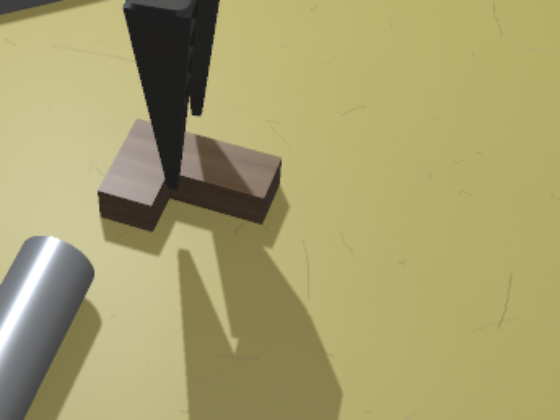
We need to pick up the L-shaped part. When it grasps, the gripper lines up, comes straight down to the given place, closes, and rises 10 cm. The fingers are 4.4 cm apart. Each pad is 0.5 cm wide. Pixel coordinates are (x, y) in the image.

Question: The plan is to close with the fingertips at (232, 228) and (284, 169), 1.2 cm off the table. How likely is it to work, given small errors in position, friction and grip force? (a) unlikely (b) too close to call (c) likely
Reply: b
